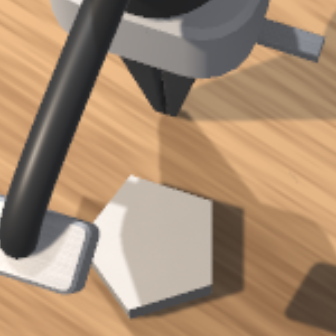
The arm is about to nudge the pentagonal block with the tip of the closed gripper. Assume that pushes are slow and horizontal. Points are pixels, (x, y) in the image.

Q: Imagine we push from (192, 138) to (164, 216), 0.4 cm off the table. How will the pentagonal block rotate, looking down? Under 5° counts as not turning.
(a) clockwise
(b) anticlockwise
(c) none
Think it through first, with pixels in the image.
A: In the image, it goes mostly down.
The center of mass is at (152, 247).
The push's line passes through the center of mass.
Pushing down, through the center of mass, slides it with almost no turn.
Answer: c
